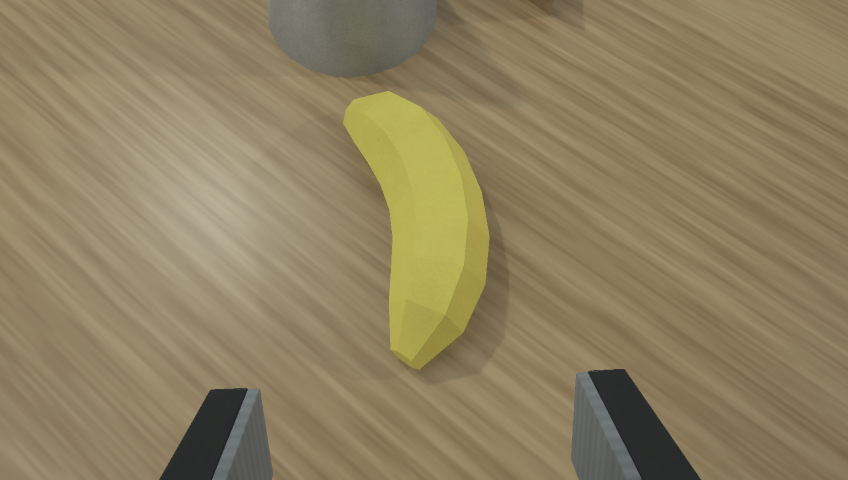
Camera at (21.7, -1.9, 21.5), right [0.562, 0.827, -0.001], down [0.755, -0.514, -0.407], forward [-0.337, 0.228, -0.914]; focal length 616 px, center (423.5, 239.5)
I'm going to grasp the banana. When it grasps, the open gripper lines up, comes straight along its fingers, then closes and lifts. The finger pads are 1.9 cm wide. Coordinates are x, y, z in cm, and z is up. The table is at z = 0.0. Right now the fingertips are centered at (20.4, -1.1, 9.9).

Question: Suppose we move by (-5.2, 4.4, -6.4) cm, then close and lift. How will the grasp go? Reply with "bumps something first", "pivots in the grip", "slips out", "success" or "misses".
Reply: slips out
